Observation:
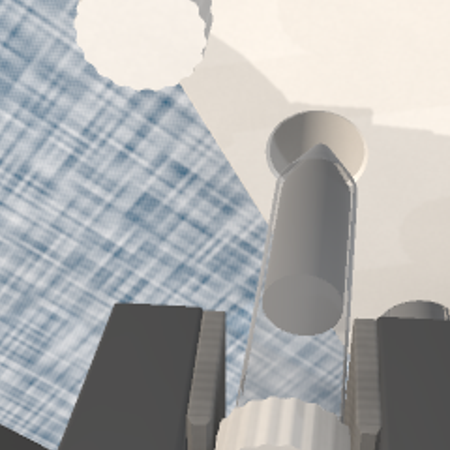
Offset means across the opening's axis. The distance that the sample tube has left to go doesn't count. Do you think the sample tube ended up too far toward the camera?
Yes

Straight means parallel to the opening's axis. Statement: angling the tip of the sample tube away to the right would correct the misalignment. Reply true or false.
false

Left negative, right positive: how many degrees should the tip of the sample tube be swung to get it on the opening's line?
-2.3°

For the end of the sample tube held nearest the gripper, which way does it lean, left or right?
left
